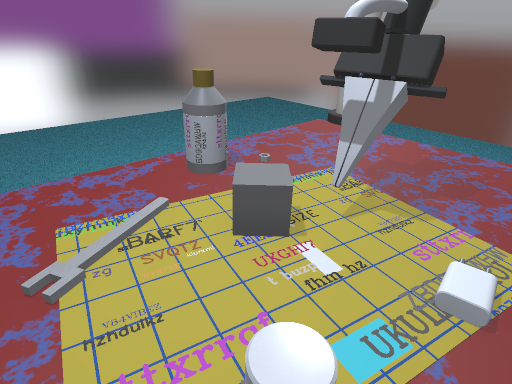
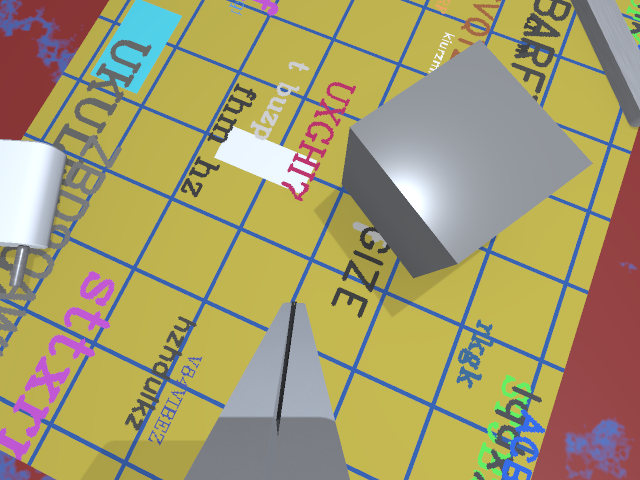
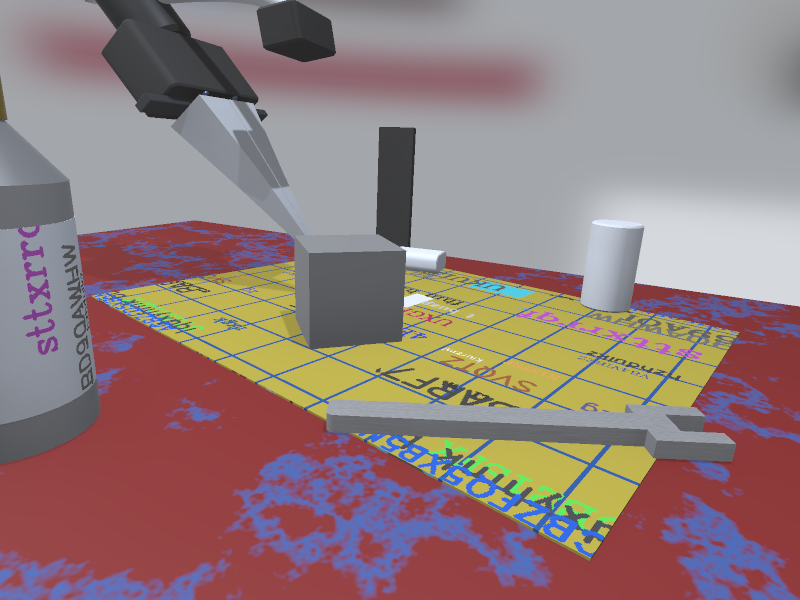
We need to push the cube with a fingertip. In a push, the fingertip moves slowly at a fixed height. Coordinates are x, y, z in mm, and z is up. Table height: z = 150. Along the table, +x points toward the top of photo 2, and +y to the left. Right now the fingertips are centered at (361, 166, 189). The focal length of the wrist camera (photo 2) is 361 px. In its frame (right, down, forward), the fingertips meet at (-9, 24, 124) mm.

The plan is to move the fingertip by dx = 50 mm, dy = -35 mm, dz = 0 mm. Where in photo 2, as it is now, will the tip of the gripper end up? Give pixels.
(391, 171)

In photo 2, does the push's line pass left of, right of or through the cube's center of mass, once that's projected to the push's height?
Left of it

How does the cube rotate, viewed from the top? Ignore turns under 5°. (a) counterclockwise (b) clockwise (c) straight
b

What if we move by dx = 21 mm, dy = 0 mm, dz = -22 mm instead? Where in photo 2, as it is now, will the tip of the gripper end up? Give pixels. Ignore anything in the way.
(299, 257)

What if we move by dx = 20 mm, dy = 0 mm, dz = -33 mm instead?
(301, 261)
